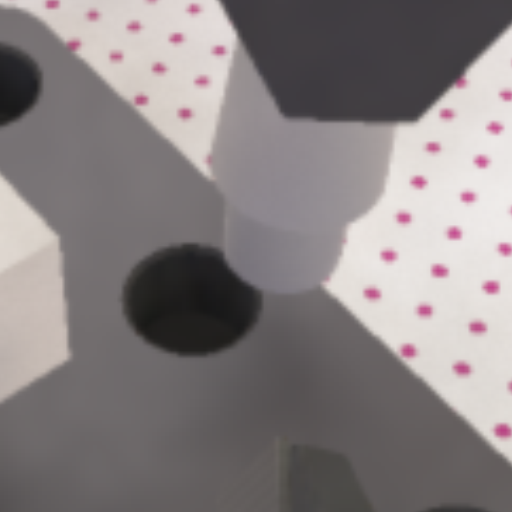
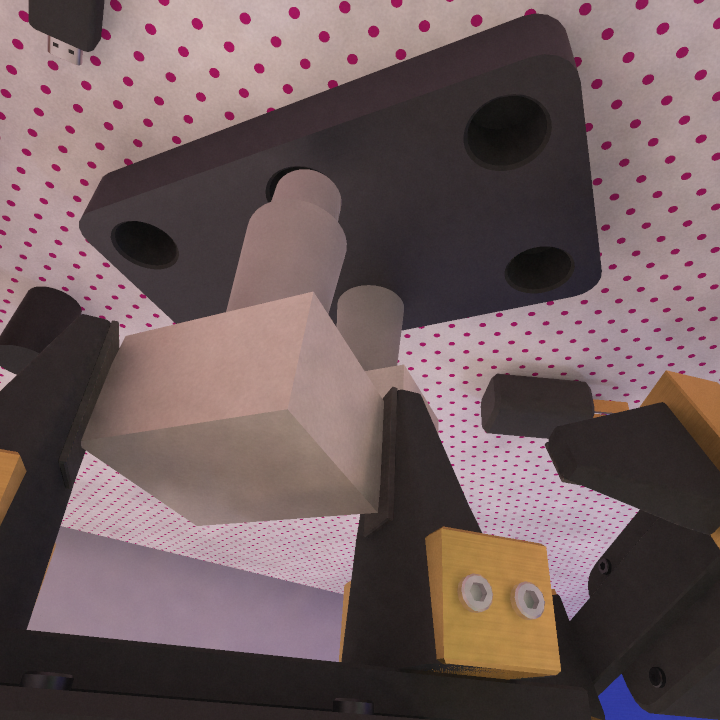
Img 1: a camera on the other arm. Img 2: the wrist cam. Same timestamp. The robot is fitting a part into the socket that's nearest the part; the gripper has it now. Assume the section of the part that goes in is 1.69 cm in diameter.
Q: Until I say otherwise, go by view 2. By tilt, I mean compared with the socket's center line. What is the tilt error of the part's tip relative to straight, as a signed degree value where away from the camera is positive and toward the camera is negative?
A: +3°
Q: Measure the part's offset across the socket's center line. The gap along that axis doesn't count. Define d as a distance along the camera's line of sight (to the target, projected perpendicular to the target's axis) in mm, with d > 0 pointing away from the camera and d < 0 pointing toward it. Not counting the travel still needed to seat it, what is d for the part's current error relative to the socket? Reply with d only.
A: -12.2
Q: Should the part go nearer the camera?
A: No
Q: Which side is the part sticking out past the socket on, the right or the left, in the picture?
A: right
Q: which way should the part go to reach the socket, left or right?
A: left
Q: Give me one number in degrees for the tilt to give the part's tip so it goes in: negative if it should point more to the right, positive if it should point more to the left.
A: +3°
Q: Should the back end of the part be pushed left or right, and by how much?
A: Right, 3°
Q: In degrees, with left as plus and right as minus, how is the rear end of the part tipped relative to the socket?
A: +3°
